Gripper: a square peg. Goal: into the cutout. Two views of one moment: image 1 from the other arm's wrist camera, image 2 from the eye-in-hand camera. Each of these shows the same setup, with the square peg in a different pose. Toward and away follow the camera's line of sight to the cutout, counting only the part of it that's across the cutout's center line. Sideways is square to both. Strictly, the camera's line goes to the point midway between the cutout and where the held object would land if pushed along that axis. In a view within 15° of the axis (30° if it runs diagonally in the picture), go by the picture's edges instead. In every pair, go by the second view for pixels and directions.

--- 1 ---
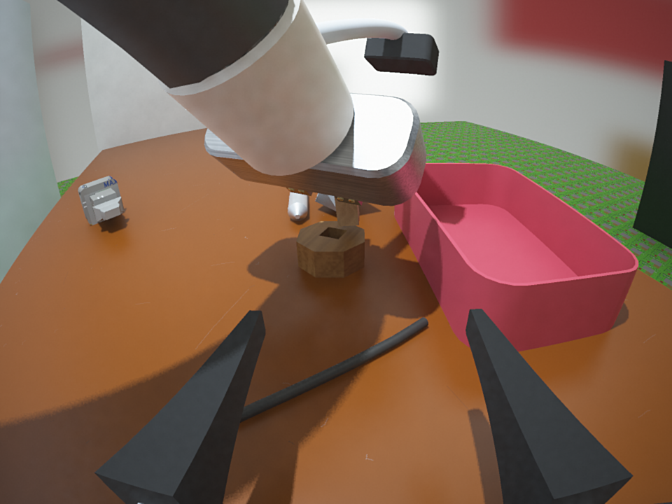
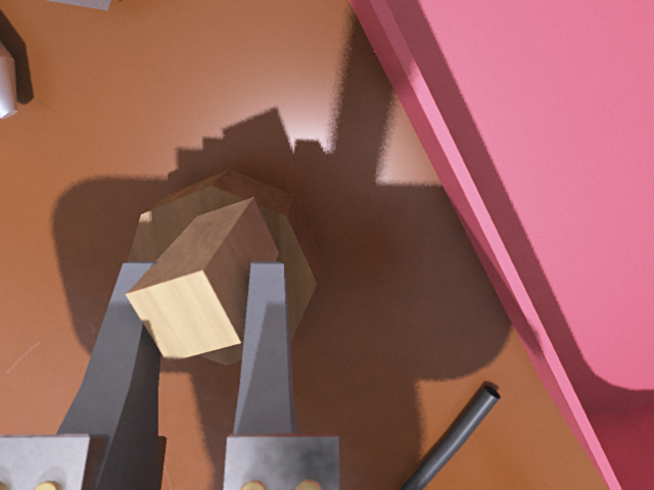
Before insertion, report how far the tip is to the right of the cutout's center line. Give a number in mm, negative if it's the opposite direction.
8.4
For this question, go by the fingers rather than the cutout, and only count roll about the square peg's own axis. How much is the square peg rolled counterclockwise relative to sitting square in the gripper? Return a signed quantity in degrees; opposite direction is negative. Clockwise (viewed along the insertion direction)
21
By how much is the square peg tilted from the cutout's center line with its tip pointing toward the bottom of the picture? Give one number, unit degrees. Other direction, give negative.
-5
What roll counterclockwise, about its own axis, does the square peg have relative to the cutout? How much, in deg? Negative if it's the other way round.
20
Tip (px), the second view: [238, 234]
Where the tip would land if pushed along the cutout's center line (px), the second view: [243, 226]
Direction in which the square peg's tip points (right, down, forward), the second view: [0.09, -0.42, 0.90]

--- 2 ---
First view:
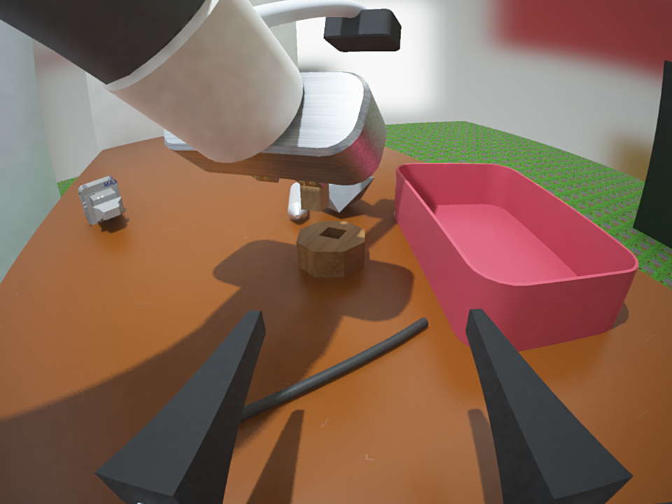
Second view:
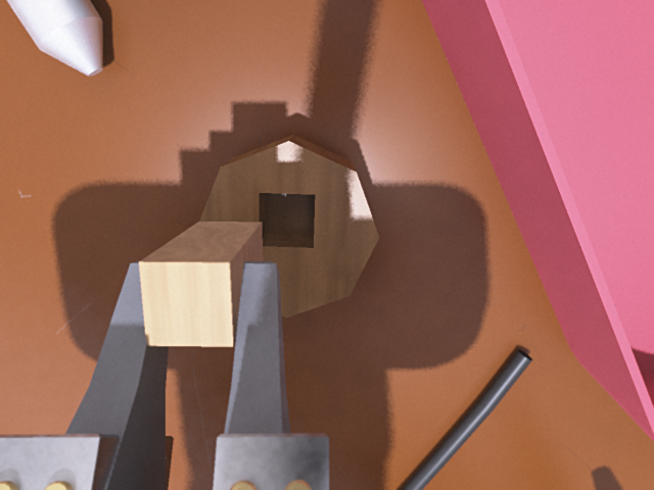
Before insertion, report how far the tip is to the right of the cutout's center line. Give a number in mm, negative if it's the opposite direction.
-10.7
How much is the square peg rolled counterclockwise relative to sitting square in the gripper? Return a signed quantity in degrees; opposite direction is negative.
0
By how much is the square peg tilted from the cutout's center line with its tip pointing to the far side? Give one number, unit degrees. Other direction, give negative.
3
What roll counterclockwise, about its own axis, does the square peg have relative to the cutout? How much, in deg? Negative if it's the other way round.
2
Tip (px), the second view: [231, 252]
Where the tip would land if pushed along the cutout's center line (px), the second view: [244, 230]
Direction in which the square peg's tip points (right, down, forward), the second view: [0.02, -0.24, 0.97]

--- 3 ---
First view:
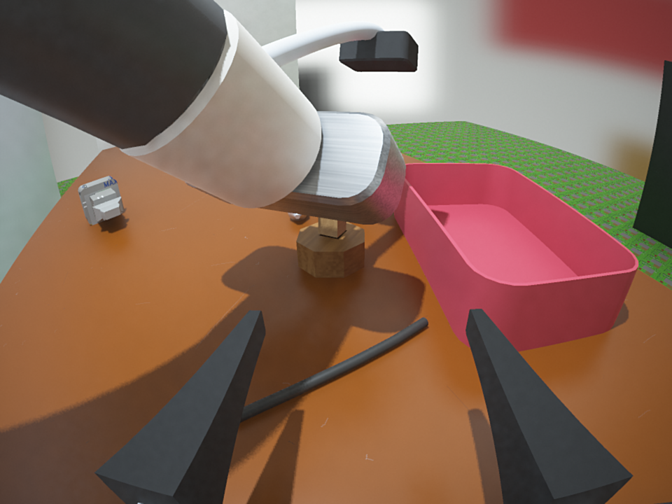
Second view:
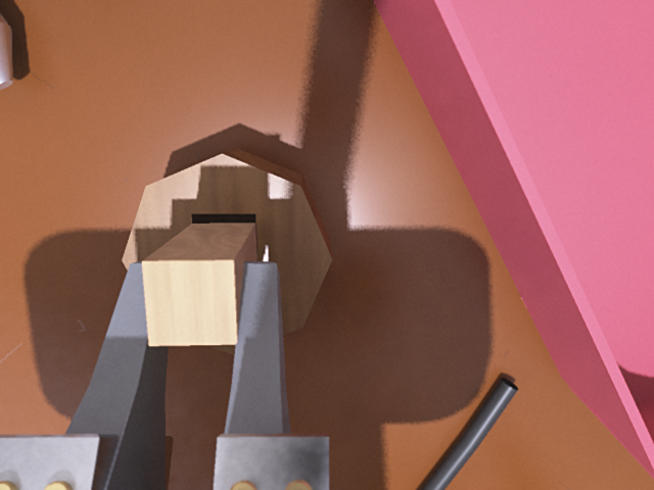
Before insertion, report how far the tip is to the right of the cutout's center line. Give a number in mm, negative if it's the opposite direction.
0.3
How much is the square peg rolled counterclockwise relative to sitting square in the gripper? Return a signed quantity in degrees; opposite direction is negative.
0
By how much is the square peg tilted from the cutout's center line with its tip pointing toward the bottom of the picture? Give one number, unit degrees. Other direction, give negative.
3
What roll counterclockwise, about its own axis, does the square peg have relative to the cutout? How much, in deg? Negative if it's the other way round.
0
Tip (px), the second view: [225, 253]
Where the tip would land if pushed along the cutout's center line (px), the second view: [226, 251]
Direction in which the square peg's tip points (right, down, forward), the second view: [-0.04, -0.22, 0.98]

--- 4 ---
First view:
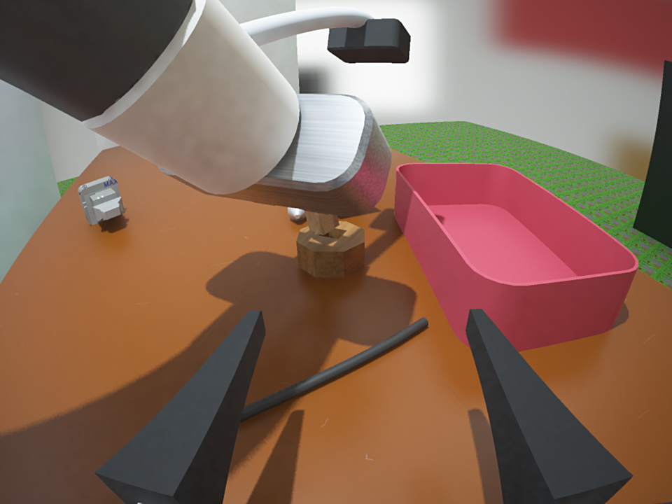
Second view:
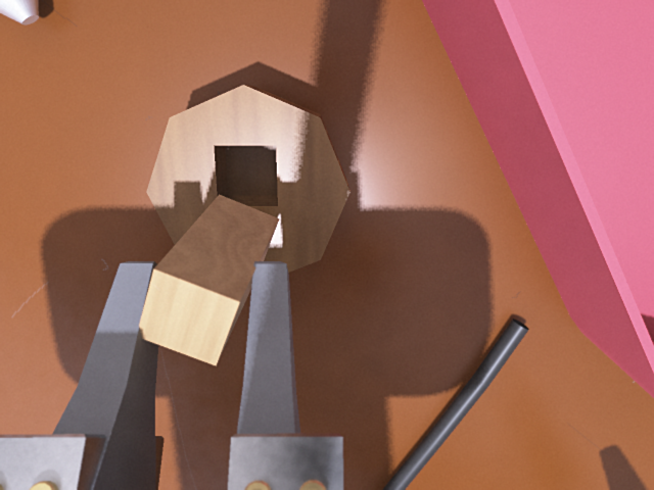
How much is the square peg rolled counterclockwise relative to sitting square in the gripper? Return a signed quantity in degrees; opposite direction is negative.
-21
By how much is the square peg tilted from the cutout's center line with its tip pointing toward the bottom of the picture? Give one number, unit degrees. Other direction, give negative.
-9
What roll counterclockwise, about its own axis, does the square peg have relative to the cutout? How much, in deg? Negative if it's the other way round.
-22
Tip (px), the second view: [240, 233]
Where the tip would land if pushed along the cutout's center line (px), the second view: [246, 223]
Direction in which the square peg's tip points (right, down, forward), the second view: [0.10, -0.44, 0.89]
